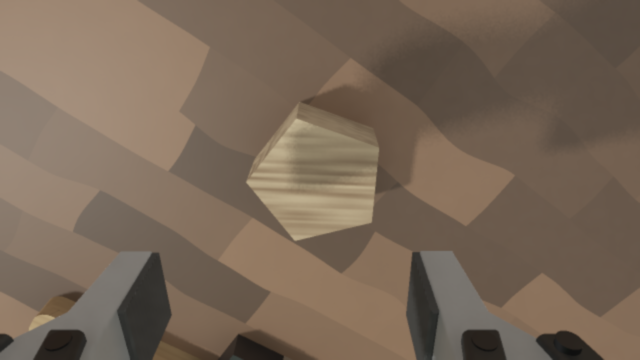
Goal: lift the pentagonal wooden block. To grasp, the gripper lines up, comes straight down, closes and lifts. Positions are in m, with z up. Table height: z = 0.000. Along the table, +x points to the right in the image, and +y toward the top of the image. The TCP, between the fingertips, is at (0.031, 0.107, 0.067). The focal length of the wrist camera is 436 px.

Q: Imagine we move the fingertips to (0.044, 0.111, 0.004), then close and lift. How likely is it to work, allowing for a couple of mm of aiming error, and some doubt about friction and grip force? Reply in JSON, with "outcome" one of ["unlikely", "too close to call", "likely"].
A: {"outcome": "too close to call"}

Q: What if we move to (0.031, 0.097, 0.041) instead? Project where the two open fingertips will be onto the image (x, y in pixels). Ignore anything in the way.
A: (197, 258) and (391, 258)

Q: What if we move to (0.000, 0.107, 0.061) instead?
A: (60, 268) and (290, 268)

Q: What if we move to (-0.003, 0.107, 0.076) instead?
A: (13, 308) and (273, 308)

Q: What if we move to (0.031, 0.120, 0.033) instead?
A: (194, 183) and (393, 182)

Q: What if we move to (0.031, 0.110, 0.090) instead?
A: (127, 345) and (429, 345)

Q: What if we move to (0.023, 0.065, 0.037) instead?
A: (188, 323) and (361, 323)
